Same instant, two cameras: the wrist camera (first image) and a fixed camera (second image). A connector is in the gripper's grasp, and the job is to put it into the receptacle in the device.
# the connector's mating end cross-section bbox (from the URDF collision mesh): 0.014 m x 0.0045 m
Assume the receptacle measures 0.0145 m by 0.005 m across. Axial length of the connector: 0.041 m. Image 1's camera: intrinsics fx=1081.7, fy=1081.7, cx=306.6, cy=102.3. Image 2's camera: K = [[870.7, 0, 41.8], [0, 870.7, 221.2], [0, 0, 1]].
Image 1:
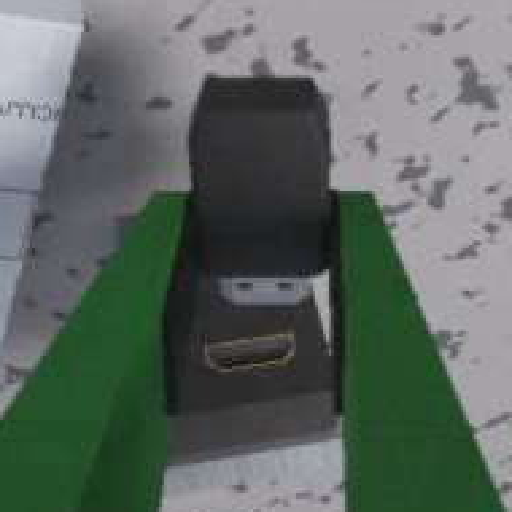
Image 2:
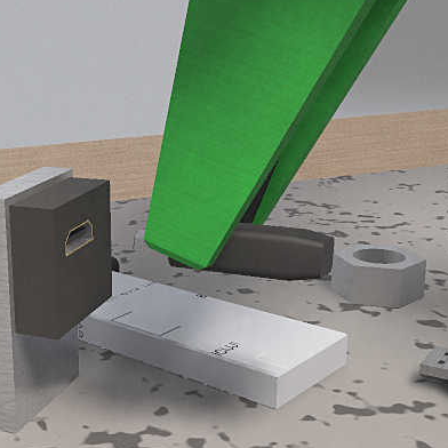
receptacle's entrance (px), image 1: x=251, y=353
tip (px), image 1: x=265, y=293
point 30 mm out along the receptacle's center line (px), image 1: x=247, y=231
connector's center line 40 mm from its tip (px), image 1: x=258, y=97
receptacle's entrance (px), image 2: x=79, y=236
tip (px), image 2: x=144, y=237
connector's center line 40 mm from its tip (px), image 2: x=325, y=257
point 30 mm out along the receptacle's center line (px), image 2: x=199, y=249
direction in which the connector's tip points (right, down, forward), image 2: [-0.89, -0.09, 0.44]
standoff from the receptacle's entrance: 17.6 mm
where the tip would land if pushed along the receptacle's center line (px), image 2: x=75, y=230
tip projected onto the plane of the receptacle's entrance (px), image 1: x=266, y=361
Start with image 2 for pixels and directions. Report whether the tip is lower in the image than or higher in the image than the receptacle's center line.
higher
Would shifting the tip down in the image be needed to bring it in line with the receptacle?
yes
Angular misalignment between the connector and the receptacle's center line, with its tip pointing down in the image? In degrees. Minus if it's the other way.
-0.4
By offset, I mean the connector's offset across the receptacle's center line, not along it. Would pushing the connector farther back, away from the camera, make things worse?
No
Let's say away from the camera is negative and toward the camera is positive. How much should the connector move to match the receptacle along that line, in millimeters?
-2.8 mm
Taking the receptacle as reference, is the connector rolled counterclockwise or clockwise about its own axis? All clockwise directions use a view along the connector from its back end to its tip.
clockwise
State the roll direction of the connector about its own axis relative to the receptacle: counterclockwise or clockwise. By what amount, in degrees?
clockwise, 11.6 deg
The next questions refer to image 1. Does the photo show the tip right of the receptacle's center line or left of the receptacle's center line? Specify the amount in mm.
right, 2.6 mm
